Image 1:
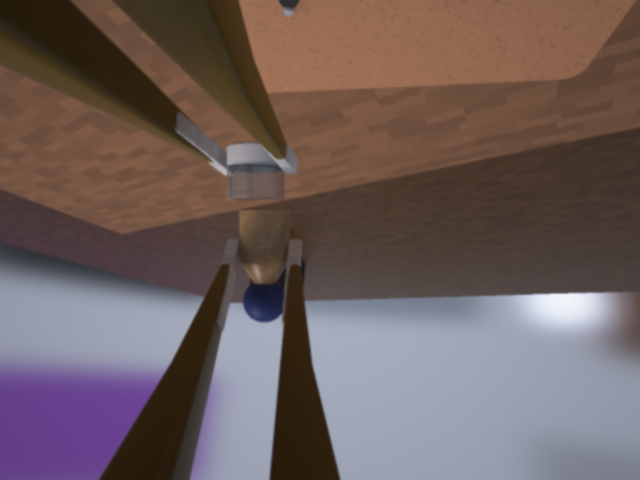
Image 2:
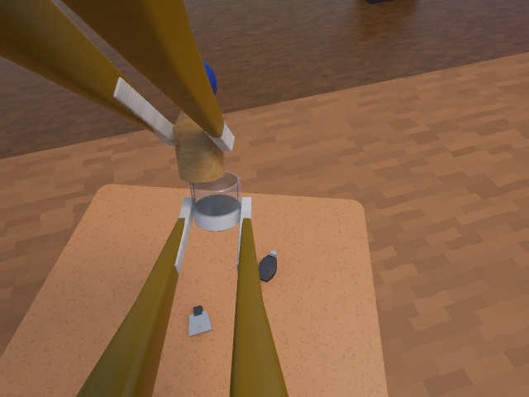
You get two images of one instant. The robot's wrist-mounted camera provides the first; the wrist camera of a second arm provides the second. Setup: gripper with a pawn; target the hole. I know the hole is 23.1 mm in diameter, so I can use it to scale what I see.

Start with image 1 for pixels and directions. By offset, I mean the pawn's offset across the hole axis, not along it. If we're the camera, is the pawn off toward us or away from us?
toward us
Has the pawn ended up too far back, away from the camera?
No
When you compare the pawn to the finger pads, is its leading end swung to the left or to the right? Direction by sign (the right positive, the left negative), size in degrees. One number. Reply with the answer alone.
0
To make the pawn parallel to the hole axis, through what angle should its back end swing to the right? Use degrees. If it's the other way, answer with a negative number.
0
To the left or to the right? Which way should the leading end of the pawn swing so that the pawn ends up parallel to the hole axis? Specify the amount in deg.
0°
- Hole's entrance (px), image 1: (256, 199)
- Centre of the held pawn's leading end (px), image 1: (264, 209)
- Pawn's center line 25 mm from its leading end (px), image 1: (264, 263)
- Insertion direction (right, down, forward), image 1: [0.01, -1.00, -0.08]
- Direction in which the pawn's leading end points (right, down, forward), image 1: [0.01, -1.00, -0.08]
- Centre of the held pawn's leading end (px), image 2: (202, 174)
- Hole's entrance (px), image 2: (215, 180)
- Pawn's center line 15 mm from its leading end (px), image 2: (199, 145)
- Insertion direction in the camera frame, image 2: [-0.01, 0.88, 0.47]
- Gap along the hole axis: 4.6 mm
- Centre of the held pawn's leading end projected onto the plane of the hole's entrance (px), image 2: (203, 182)
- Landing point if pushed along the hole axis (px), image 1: (264, 198)
